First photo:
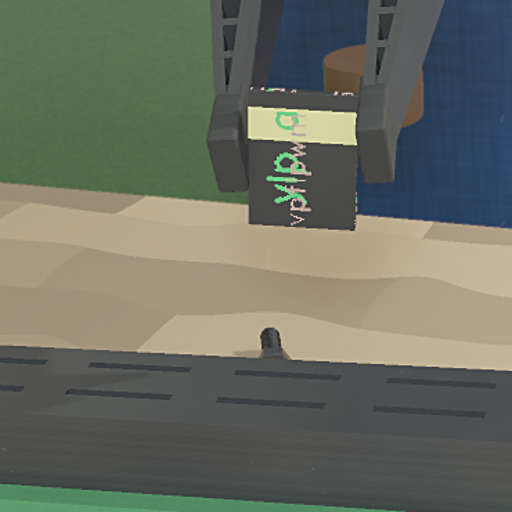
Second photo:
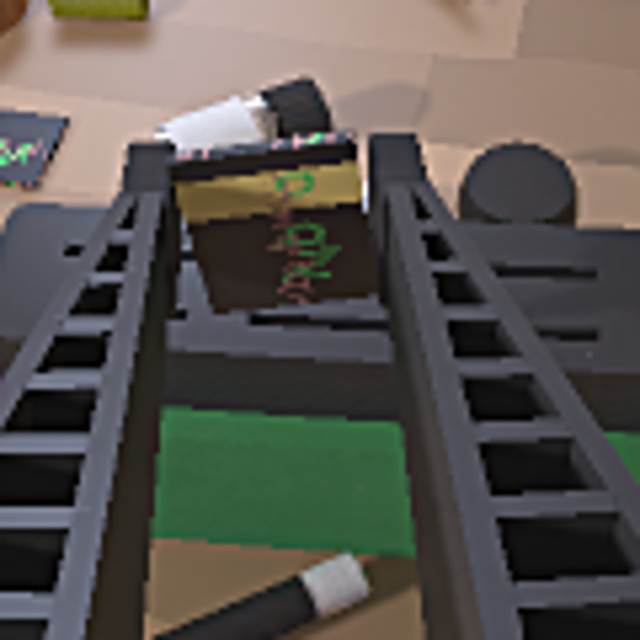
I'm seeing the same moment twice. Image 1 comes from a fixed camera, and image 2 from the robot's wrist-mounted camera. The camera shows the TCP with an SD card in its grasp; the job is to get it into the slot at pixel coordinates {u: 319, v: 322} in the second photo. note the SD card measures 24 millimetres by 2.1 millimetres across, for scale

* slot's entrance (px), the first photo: (287, 375)
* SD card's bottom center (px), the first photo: (302, 226)
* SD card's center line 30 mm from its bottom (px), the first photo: (303, 100)
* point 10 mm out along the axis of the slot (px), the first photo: (283, 334)
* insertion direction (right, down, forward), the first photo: [0.05, 0.93, 0.37]
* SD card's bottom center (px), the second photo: (295, 300)
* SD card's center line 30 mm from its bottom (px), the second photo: (262, 157)
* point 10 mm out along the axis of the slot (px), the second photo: (317, 285)
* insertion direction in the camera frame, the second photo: [0.15, 0.70, 0.70]
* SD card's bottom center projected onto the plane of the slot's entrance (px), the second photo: (303, 409)
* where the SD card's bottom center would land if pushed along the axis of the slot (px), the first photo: (312, 340)
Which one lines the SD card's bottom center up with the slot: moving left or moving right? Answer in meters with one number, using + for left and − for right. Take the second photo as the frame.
-0.004
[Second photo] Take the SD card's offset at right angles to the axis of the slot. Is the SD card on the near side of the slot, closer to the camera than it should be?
Yes
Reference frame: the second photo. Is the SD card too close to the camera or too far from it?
Too close
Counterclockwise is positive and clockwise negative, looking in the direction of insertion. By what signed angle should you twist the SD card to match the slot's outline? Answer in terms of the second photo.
-8°
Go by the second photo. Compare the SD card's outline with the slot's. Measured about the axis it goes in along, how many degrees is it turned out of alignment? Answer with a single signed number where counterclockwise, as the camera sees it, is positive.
+8 degrees
